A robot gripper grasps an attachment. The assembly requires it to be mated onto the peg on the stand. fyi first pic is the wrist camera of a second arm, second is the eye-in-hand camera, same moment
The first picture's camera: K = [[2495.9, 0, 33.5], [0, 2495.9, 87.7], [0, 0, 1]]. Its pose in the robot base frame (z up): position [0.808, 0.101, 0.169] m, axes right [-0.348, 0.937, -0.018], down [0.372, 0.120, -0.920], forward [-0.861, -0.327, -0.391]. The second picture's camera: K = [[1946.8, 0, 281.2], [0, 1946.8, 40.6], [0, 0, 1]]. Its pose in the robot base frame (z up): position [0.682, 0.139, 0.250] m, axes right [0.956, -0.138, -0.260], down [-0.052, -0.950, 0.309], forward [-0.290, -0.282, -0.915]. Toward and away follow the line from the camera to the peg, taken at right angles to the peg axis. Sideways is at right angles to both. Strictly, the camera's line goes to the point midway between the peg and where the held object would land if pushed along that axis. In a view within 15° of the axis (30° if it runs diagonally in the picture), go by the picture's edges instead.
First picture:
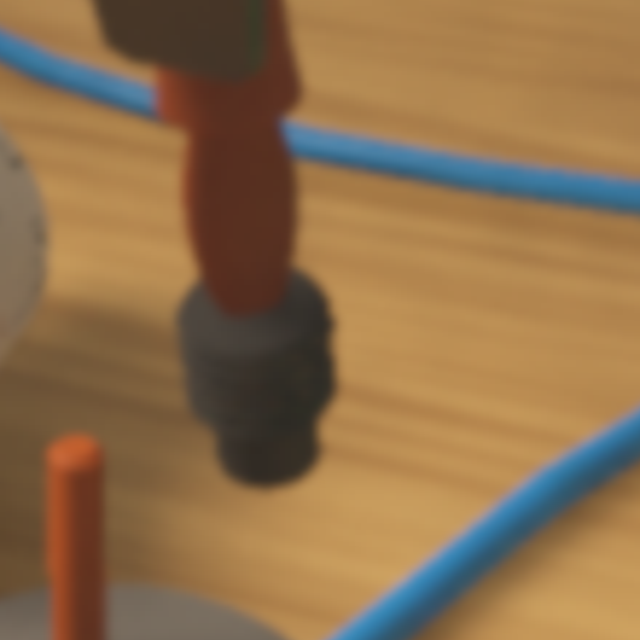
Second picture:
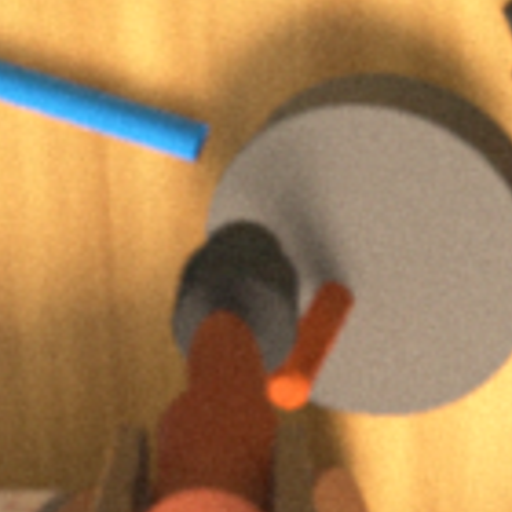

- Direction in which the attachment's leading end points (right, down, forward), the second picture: [0.04, -0.33, 0.94]
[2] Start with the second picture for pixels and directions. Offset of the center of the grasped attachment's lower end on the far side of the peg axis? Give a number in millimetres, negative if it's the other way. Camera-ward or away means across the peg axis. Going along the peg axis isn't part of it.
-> -14
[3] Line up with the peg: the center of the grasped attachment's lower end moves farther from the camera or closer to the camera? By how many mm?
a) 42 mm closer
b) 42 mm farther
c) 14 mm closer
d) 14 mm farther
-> d
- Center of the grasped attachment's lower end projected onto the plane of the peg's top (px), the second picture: (245, 252)
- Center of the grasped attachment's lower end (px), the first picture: (269, 455)
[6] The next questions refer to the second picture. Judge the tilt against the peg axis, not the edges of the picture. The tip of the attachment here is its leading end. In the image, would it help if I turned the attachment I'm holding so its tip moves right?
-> Yes
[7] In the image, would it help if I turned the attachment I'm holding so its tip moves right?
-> Yes
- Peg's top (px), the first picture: (76, 445)
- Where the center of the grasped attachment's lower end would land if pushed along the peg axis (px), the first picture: (269, 466)
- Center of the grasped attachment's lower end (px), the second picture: (243, 256)
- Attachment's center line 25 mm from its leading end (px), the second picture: (230, 355)
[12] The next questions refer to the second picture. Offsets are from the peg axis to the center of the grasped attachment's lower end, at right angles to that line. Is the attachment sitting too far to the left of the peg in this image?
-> Yes
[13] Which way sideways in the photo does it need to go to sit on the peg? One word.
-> right
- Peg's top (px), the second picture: (284, 390)
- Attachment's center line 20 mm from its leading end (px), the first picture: (251, 294)
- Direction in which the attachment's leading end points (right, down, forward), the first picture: [0.14, 0.82, 0.56]
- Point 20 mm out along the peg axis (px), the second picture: (239, 473)
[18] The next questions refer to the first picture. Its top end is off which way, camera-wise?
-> Toward the camera.
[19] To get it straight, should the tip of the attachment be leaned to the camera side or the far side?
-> Lean it 12° to the camera side.
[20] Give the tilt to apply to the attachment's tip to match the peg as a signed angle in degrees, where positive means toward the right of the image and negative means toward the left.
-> -6°
